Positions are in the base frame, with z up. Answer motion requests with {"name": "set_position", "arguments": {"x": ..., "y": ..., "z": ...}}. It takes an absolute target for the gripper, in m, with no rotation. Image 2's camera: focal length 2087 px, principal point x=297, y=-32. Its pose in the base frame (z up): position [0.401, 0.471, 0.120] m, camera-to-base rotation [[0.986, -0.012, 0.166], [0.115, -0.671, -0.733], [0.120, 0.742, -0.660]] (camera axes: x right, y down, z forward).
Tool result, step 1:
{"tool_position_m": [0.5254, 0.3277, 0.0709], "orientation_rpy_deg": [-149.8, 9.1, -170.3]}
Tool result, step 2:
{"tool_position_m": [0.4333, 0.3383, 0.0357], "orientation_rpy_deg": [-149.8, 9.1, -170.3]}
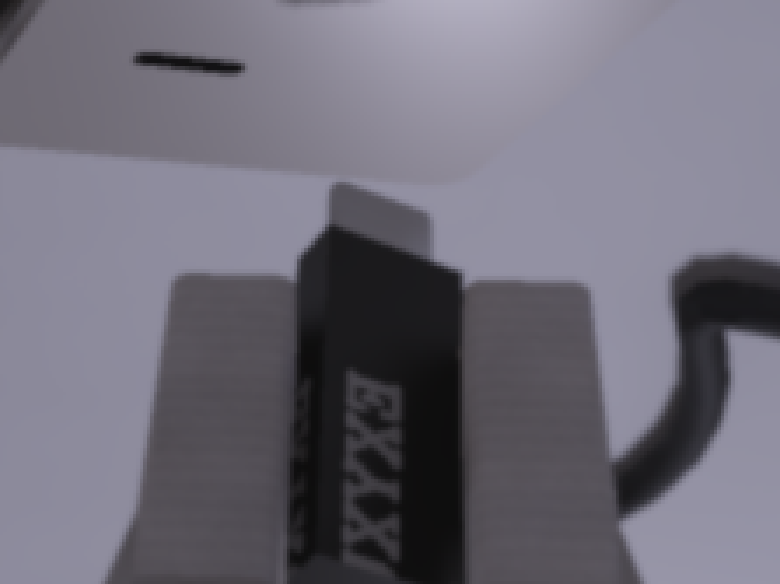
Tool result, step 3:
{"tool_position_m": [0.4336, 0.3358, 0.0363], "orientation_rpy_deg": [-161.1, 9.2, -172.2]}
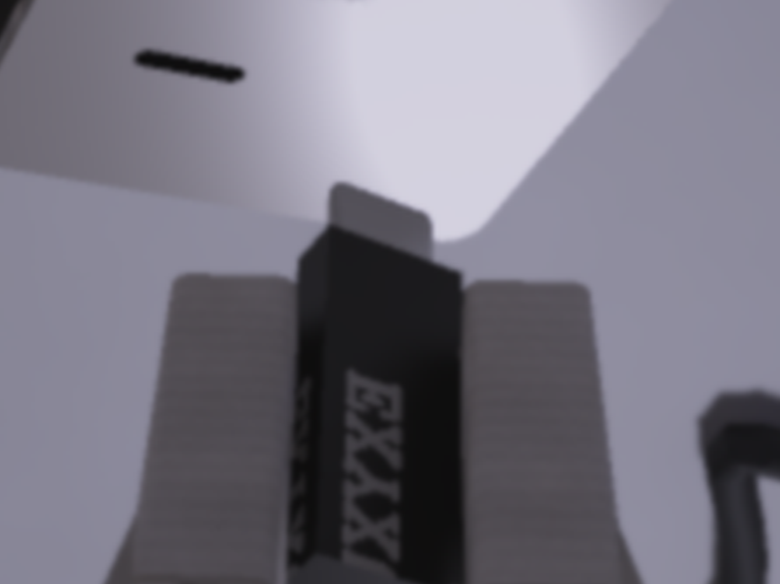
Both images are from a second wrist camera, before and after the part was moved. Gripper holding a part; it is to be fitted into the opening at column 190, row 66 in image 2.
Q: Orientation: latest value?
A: [-161.1, 9.2, -172.2]
